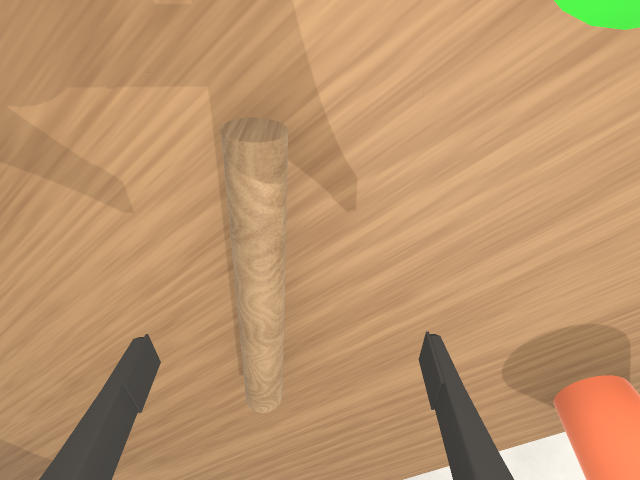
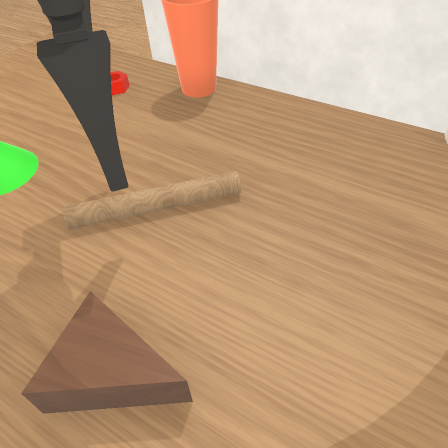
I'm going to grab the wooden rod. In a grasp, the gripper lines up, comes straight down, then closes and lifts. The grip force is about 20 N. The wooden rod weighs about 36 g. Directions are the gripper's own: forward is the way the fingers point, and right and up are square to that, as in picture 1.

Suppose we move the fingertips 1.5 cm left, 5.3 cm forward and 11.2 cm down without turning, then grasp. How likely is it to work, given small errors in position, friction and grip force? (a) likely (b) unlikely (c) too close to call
c

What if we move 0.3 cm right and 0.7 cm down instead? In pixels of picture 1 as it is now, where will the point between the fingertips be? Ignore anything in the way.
[297, 359]

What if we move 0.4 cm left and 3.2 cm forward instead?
[282, 279]

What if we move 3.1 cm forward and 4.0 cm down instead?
[297, 344]

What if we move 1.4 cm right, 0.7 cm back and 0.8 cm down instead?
[333, 381]
